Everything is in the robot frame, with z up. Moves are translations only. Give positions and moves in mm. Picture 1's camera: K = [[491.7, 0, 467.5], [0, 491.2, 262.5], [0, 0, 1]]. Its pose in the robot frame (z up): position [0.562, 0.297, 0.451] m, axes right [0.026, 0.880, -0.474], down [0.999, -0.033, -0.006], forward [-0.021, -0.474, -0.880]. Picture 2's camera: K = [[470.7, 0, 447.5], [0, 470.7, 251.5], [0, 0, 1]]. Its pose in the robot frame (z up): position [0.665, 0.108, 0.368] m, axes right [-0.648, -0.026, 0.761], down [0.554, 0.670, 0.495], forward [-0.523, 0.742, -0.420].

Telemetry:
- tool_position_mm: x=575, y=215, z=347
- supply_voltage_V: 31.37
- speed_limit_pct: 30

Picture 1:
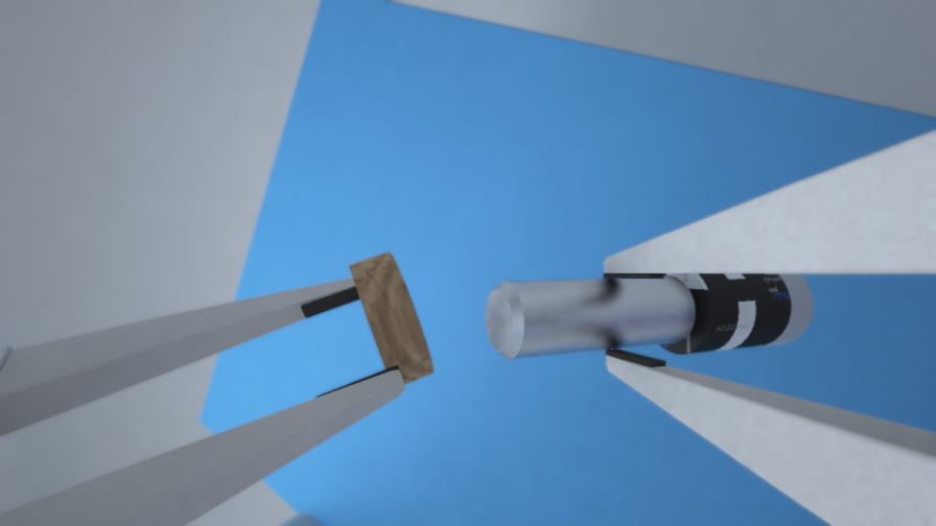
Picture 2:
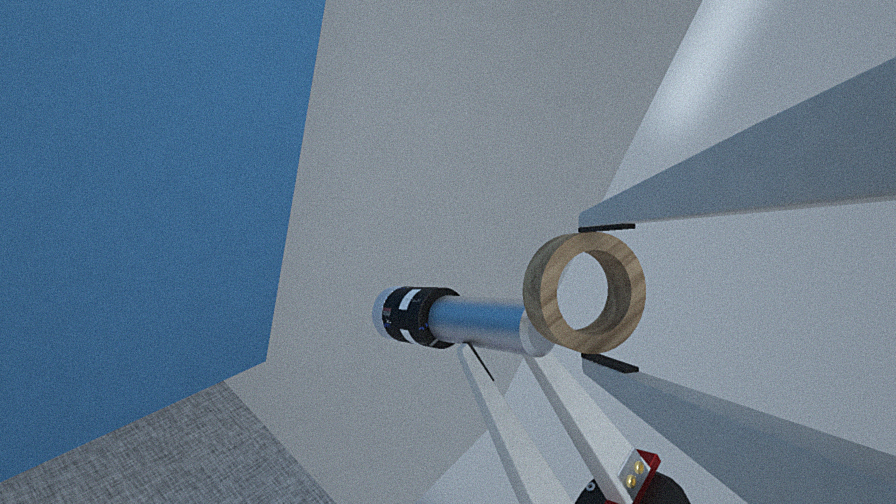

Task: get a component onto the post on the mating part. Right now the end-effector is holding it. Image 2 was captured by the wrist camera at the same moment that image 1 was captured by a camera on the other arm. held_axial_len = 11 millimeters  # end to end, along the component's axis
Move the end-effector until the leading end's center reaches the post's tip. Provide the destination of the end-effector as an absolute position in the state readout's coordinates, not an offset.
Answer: x=577, y=238, z=343

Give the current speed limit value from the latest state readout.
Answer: 30%

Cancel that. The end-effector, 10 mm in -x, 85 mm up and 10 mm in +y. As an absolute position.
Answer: x=565, y=225, z=432
